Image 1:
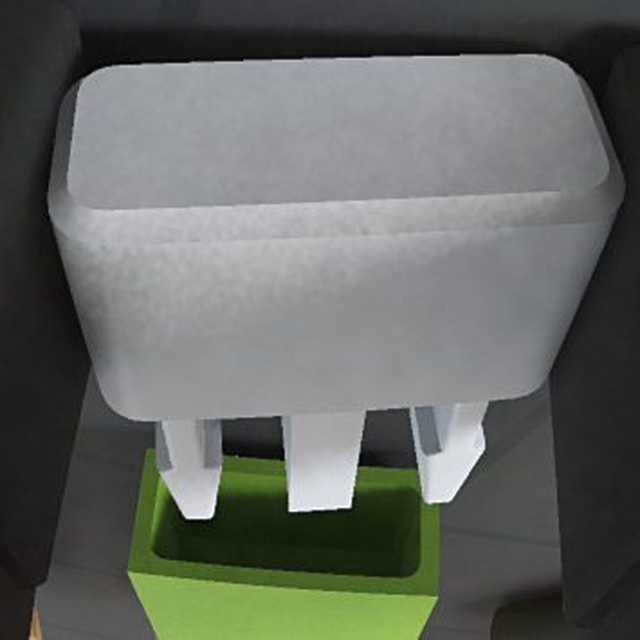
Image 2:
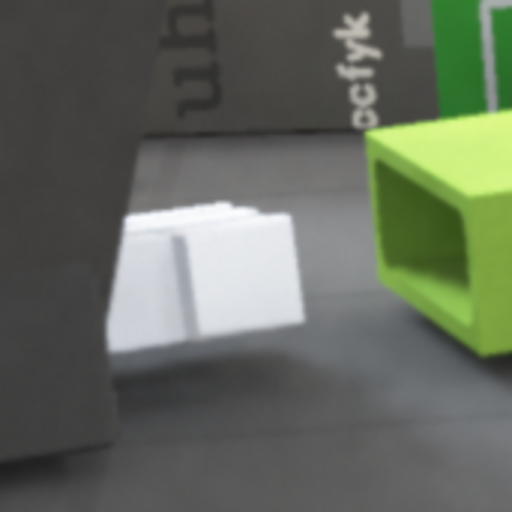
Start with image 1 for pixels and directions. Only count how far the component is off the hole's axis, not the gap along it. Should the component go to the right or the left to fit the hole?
It should go to the left.
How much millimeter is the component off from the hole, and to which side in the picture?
1.9 mm to the right
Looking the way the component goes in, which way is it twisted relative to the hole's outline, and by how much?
Counterclockwise, 9°
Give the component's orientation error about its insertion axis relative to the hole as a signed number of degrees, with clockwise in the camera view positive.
-9°
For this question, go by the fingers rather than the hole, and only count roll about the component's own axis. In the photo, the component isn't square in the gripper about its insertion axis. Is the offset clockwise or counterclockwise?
Counterclockwise
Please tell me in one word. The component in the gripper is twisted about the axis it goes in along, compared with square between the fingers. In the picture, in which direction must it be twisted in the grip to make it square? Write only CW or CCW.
CW
